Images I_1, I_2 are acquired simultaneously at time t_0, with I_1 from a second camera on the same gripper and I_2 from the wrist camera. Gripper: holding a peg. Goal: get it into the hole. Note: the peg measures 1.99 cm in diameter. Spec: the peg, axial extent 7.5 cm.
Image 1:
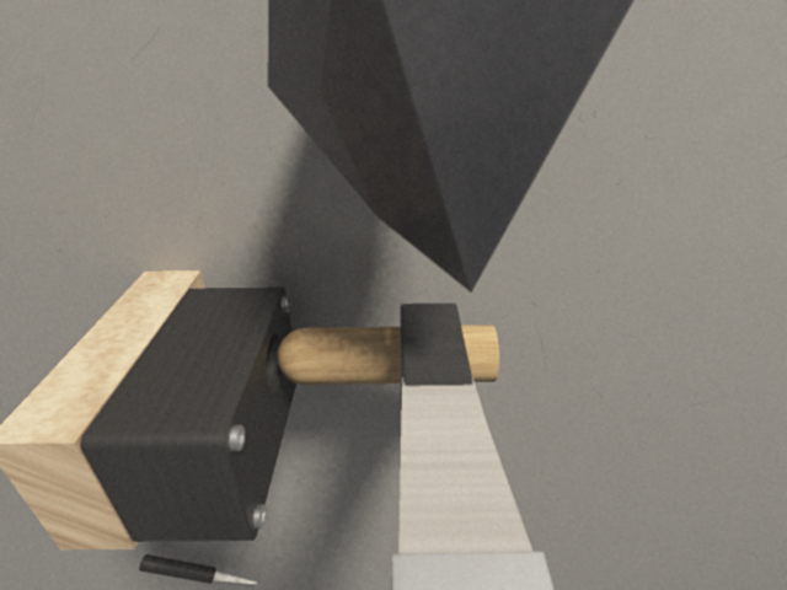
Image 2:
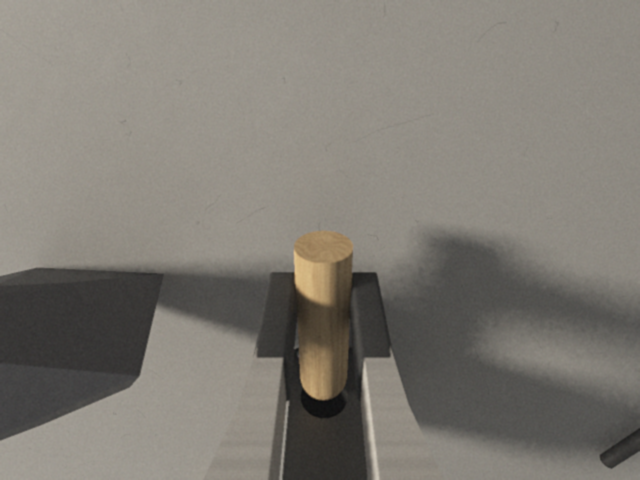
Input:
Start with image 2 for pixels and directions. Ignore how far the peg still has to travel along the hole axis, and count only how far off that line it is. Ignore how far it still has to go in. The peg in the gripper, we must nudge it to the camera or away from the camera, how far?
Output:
To the camera, 3.0 mm.

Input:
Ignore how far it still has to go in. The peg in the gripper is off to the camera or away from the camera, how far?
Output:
Away from the camera, 3.0 mm.
